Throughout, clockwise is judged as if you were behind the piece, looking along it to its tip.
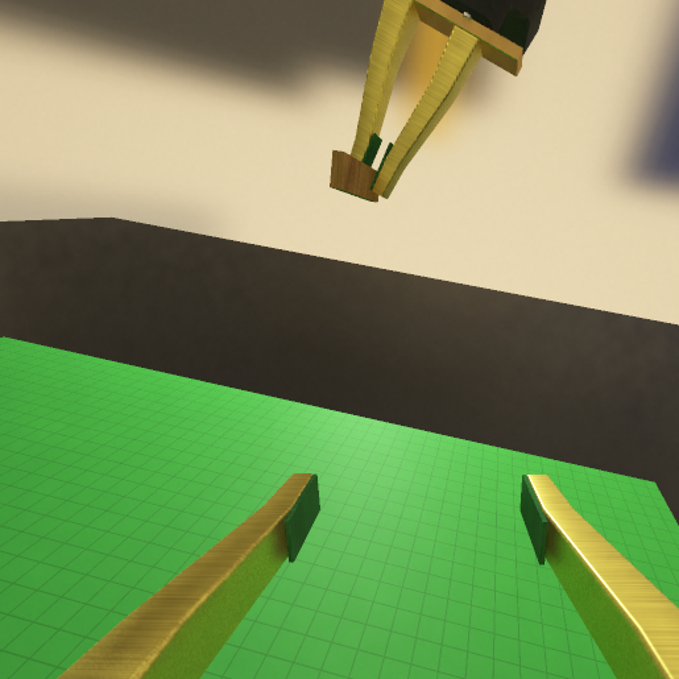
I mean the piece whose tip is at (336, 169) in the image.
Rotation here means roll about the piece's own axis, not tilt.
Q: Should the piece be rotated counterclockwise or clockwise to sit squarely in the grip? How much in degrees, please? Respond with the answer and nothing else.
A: counterclockwise, 19 deg
